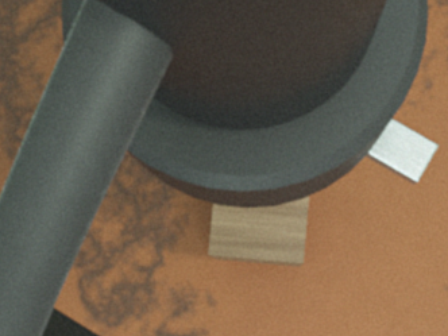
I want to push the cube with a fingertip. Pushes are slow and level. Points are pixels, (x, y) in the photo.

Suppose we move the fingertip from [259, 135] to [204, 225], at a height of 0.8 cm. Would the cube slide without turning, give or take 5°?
No.
